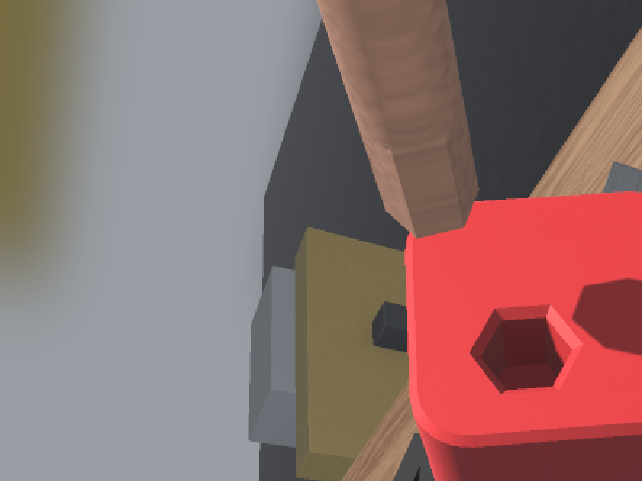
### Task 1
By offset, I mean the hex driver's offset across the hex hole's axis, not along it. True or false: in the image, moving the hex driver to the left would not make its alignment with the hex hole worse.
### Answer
False

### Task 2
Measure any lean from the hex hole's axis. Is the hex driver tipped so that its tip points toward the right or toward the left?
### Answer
Its tip points toward the right.

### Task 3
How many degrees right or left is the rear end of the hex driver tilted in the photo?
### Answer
2° left.

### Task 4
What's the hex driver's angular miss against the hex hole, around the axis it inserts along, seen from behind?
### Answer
9 degrees counterclockwise

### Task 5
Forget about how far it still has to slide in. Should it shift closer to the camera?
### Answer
Yes

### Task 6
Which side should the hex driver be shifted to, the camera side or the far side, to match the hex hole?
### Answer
The camera side, 7.9 mm.
